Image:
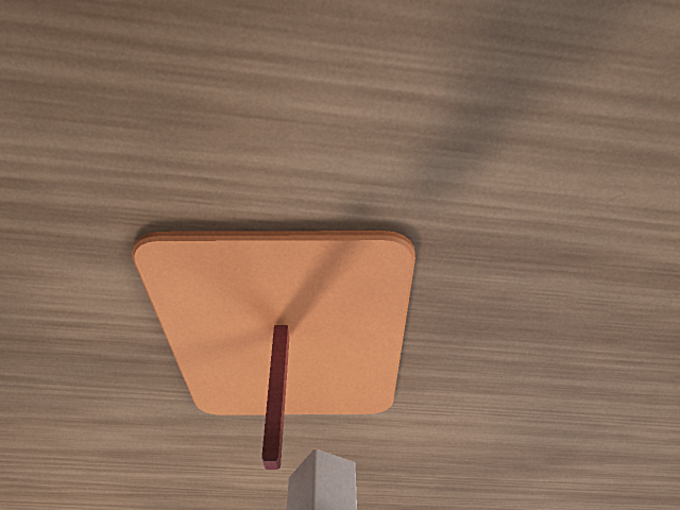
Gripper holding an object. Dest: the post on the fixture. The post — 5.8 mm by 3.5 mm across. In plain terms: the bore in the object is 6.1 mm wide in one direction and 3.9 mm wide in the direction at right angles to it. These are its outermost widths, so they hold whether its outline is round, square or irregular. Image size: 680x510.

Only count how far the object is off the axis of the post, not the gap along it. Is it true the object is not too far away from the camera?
Yes
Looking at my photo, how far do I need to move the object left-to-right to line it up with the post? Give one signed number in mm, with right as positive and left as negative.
-11 mm
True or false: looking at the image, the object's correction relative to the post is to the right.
False
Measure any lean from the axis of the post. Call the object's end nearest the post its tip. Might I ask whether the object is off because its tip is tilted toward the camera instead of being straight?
No
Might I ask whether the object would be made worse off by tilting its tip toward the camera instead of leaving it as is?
No
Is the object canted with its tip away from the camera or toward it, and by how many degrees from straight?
Tip away from the camera, 13°
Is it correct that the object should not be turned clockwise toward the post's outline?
Yes
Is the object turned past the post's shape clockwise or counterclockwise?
clockwise
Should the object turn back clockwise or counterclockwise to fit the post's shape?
counterclockwise
